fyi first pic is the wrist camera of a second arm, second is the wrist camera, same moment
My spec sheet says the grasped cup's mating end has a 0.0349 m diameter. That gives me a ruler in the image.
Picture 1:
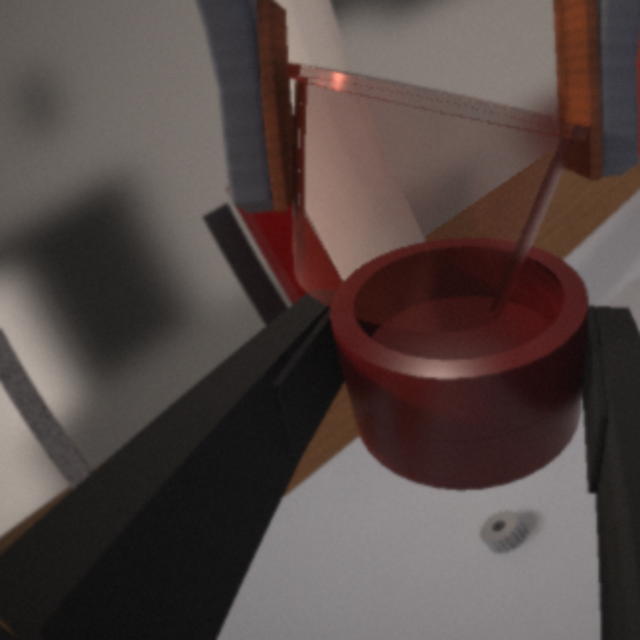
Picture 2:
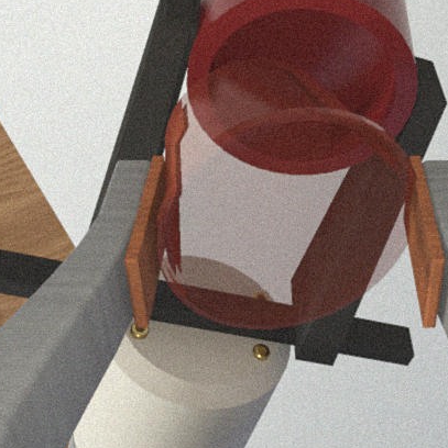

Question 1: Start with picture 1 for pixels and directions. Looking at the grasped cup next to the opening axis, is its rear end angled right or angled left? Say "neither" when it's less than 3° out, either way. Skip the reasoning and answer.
Right

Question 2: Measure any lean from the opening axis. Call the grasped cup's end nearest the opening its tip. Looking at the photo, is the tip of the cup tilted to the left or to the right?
To the left.

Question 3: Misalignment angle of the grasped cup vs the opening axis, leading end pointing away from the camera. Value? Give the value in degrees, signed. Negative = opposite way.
-9

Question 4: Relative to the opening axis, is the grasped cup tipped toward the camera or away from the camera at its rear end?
Away

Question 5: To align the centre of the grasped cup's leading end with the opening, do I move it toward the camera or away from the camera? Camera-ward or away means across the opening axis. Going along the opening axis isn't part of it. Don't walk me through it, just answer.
Away

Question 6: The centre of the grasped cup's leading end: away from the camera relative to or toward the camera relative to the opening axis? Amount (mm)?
7 mm toward

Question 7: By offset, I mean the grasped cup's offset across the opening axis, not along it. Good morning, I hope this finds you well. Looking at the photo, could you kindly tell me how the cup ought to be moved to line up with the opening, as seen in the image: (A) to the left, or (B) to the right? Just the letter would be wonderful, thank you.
B

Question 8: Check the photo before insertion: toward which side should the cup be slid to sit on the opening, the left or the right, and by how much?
The right, 10 mm
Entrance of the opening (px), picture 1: (458, 294)
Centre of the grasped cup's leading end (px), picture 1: (400, 282)
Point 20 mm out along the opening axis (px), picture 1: (451, 191)
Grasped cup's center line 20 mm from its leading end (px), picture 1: (423, 163)
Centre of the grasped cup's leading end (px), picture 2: (251, 137)
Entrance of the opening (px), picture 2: (301, 91)
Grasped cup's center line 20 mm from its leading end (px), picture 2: (276, 193)
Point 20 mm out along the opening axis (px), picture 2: (301, 157)
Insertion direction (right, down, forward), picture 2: [0.01, -0.72, 0.69]
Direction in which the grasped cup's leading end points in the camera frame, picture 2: [-0.27, -0.59, 0.76]
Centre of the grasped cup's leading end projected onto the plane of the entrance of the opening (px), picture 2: (253, 114)
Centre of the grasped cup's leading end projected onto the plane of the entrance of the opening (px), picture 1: (405, 319)
